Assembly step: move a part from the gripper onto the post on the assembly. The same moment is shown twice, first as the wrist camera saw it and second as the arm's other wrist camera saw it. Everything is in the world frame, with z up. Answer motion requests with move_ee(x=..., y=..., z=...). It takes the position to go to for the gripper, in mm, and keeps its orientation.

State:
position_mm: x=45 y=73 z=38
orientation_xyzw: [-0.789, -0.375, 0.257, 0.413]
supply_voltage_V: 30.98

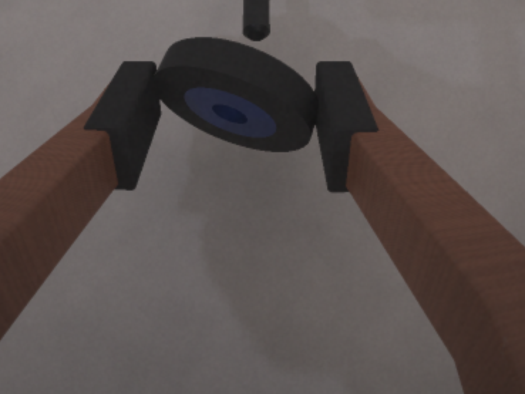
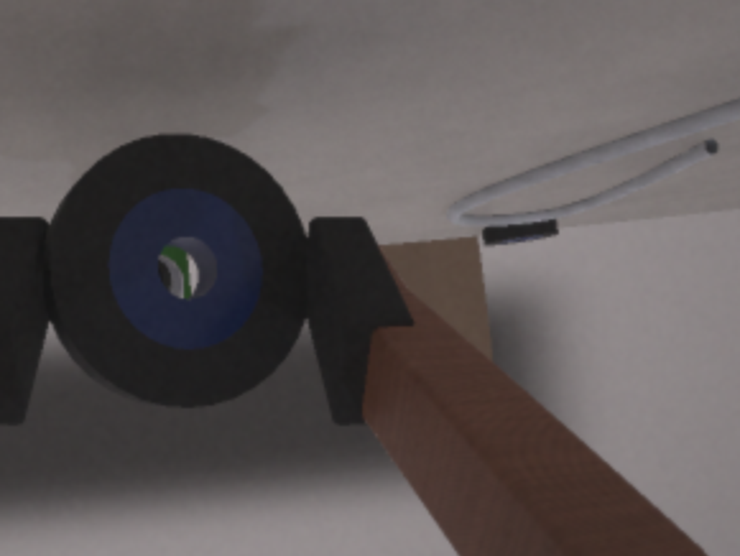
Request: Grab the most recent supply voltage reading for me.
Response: 30.98 V

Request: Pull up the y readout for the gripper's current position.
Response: 73 mm

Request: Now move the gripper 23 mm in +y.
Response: move_ee(x=45, y=96, z=38)
